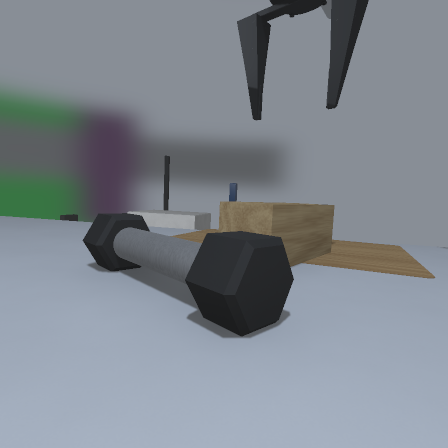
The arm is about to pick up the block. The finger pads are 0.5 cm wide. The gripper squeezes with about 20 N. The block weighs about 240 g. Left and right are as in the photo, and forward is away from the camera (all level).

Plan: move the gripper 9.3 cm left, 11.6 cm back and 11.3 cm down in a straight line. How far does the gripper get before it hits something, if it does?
About 17.9 cm
